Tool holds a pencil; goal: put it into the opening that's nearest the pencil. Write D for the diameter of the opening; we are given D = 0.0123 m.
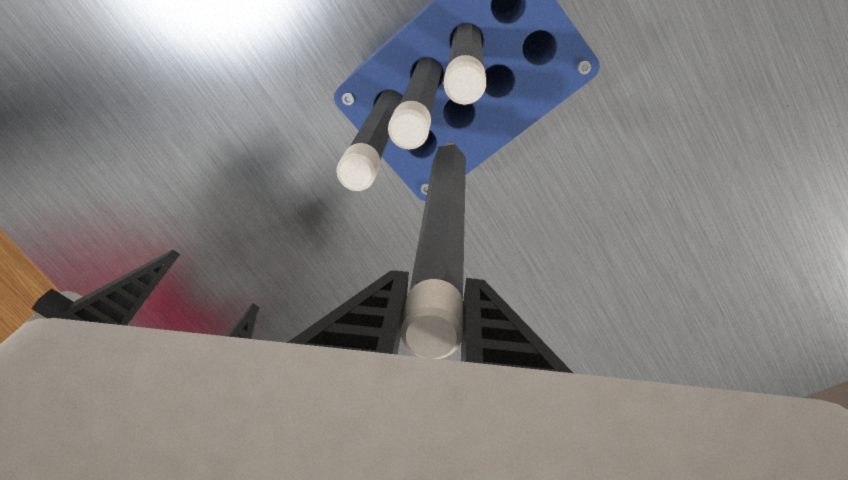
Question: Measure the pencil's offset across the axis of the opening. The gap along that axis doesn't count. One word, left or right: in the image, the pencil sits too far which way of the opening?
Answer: left
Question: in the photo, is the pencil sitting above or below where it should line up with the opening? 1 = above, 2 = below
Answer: 2
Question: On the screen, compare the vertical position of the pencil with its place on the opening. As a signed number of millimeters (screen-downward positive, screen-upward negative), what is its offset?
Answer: +3.4 mm
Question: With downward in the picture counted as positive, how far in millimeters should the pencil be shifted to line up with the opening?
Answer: -3.4 mm
